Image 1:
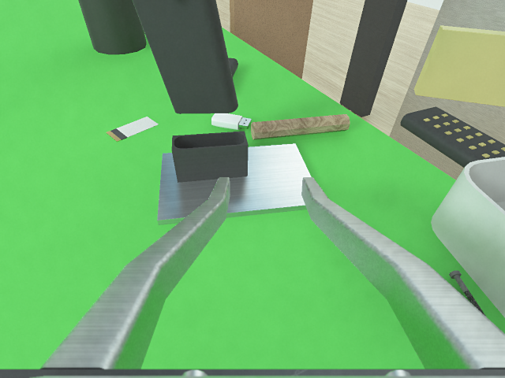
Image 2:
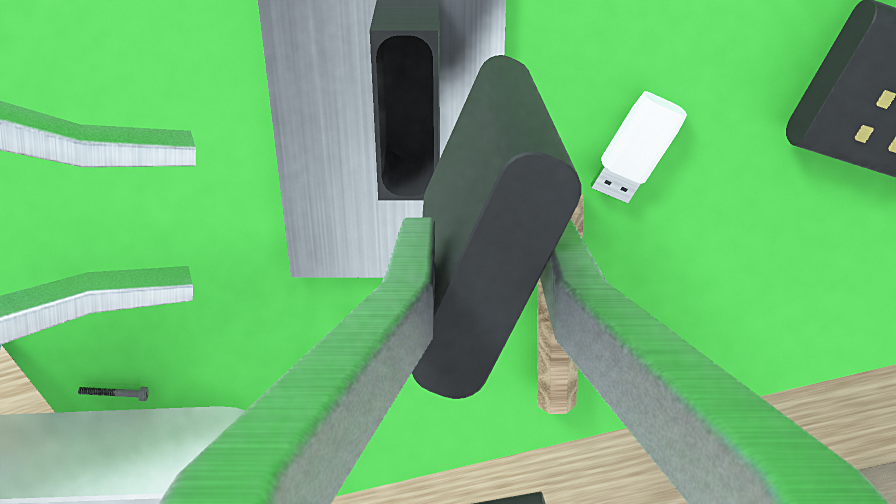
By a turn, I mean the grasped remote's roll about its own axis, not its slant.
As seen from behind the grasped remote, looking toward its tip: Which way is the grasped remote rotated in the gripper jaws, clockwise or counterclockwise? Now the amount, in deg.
23 degrees clockwise

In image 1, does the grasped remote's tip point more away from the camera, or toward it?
away

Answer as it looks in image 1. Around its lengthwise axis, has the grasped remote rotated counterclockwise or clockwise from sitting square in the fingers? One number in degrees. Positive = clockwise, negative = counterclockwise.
+23

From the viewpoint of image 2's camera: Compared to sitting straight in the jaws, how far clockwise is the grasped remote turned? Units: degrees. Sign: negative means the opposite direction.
+23
